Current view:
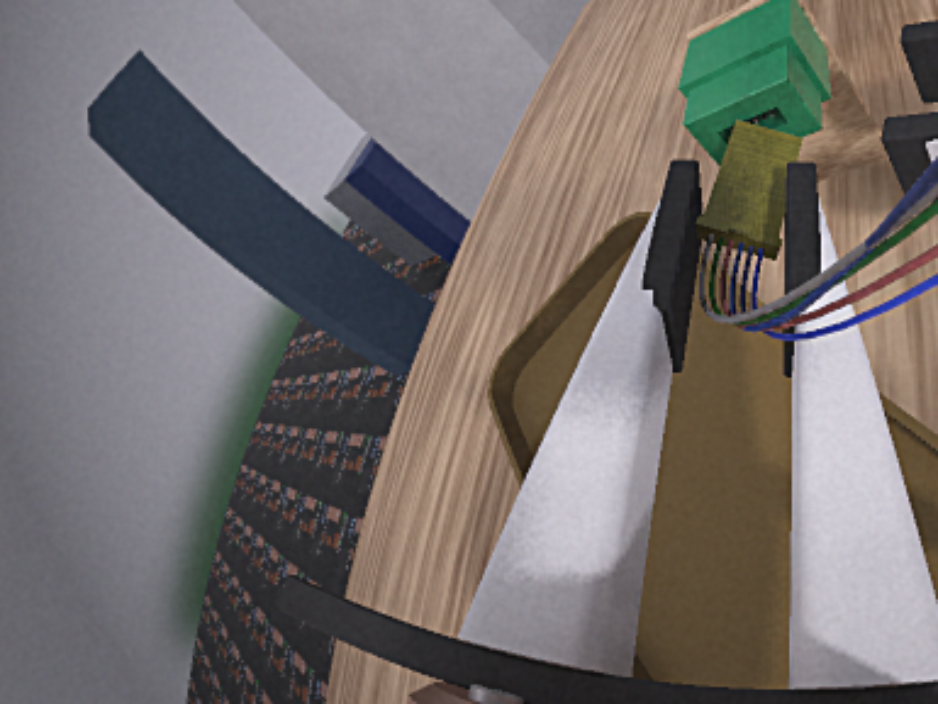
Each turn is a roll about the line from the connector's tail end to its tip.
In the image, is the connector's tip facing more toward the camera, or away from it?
Away
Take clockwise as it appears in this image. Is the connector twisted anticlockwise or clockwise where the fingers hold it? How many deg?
Clockwise, 10.4°
